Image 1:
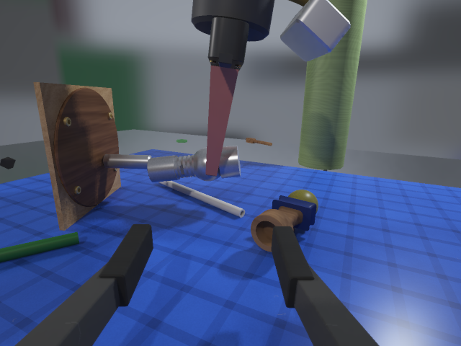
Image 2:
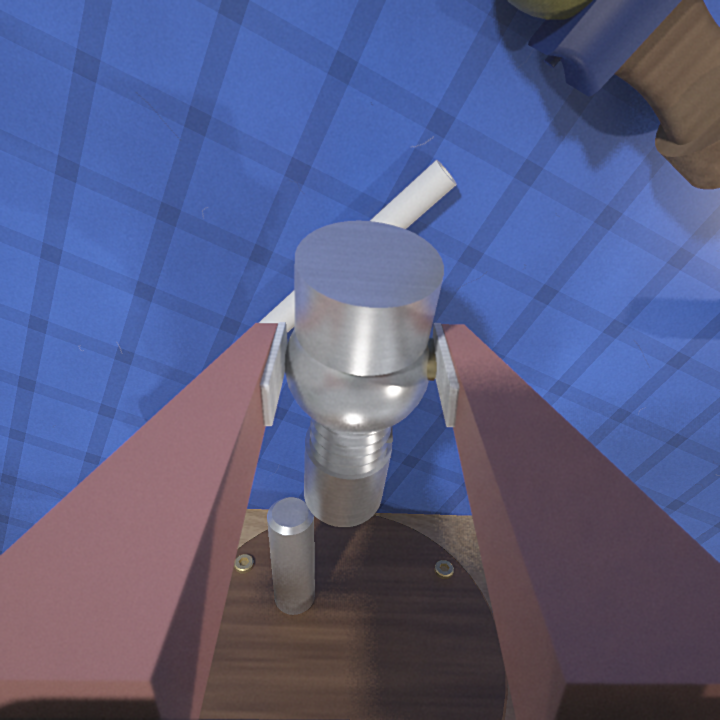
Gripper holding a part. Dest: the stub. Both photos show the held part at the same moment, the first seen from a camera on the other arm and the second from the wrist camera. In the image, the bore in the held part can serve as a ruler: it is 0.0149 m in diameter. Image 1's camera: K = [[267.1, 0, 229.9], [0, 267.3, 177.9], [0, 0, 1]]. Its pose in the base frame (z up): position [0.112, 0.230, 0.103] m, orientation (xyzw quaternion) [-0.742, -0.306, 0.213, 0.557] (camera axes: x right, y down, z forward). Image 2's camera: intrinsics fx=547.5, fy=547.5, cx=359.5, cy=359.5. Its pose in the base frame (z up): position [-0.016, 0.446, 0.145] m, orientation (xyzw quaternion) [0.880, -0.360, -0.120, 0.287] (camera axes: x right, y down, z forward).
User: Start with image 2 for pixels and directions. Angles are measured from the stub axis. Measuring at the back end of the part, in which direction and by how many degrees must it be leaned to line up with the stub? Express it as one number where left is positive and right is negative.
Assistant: +2°
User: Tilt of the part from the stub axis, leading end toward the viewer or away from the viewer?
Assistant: away
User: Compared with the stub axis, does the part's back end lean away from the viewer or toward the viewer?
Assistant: toward
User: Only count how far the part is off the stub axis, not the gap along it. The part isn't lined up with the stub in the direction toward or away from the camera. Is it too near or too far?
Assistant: Too far
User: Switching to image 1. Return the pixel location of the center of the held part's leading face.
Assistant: x=152, y=170
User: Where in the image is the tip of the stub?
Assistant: x=151, y=162
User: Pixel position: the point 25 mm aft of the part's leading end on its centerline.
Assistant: x=177, y=167
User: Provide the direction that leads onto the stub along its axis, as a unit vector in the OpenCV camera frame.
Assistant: [-1.00, -0.03, 0.00]
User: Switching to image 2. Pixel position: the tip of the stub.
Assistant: x=290, y=512
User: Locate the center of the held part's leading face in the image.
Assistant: x=343, y=491
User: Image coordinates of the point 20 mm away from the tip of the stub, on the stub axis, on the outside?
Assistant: x=287, y=465
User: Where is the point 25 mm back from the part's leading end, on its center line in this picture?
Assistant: x=348, y=441
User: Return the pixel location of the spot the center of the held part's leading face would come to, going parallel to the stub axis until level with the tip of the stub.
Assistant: x=342, y=502
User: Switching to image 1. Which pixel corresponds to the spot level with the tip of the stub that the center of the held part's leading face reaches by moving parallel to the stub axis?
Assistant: x=146, y=170
